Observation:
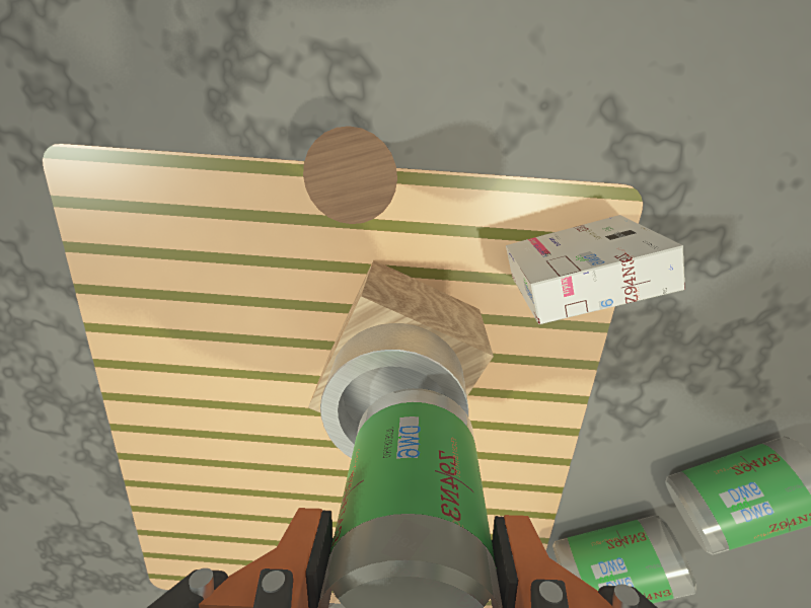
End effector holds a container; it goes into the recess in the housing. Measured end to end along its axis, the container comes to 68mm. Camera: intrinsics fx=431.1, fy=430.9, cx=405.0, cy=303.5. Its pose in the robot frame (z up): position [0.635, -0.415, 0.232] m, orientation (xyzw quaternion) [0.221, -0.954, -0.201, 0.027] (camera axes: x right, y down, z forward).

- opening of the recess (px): [394, 415]
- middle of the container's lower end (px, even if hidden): [415, 434]
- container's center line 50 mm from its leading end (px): [411, 562]
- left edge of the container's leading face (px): [364, 431]
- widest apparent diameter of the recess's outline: 113 px
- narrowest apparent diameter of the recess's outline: 92 px
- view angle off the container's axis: 38 deg
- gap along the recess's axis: 8.9 mm
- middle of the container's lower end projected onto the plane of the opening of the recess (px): [415, 418]
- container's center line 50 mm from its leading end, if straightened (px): [412, 566]
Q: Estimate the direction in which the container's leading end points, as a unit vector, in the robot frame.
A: [-0.02, 0.03, -1.00]
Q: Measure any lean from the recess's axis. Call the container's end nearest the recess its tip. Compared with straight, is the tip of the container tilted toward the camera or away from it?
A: The tip is tilted 2° away from the camera.
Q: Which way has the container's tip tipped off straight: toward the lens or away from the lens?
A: Away from the lens, by 2°.
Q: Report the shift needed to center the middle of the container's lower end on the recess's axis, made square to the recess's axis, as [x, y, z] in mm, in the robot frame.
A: [8.0, 2.3, 0.0]
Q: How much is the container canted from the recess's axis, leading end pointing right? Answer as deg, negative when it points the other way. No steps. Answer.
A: 0
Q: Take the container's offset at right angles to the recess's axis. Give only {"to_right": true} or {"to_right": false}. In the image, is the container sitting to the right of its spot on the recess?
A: {"to_right": true}
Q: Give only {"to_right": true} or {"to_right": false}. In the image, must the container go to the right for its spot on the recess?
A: {"to_right": false}
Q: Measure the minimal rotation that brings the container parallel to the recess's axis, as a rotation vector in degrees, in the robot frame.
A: [-2, -1, 0]
